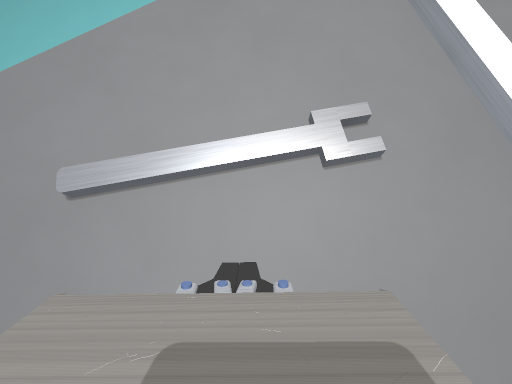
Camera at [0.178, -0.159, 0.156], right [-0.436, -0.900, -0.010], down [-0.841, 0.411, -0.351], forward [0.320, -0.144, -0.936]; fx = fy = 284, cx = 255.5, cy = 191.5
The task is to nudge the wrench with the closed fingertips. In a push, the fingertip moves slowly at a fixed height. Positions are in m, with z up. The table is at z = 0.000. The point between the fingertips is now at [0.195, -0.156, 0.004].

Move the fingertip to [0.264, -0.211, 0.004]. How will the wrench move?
It slides, and turns counterclockwise by about 10° (seen from above).

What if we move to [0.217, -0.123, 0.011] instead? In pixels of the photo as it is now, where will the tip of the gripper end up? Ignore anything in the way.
[162, 258]
